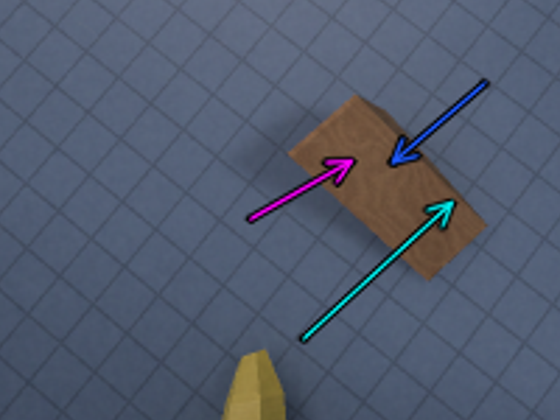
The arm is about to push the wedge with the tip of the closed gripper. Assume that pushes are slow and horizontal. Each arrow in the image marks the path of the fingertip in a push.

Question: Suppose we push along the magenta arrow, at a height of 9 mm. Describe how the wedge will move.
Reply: It slides, and turns clockwise by about 45° (seen from above).
